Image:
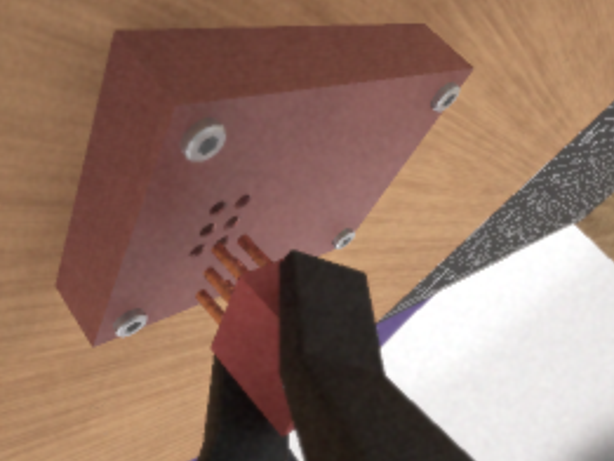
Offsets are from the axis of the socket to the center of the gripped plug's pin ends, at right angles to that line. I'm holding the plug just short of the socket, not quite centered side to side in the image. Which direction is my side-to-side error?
Leftward.

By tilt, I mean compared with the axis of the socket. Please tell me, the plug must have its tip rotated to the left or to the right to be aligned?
To the right.

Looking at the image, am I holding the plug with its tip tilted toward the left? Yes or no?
Yes

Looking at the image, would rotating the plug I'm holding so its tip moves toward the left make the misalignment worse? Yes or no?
Yes

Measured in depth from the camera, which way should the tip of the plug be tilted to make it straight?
Toward the camera

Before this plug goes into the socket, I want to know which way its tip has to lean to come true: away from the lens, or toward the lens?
Toward the lens

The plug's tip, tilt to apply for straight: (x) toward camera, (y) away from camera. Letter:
x
